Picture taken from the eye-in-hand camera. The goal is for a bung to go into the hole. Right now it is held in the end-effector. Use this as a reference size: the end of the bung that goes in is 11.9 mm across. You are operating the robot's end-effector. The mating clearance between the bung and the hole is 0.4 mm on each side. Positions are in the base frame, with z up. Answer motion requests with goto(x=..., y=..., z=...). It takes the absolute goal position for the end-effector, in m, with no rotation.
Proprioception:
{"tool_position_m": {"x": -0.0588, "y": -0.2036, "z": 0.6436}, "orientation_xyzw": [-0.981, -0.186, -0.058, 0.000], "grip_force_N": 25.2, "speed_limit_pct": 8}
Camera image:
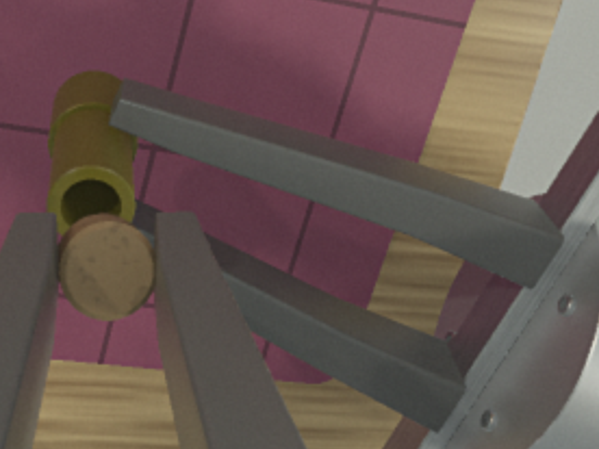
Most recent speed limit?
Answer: 8%
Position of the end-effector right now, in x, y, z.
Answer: {"x": -0.0588, "y": -0.2036, "z": 0.6436}
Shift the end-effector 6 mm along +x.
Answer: goto(x=-0.0528, y=-0.2036, z=0.6436)
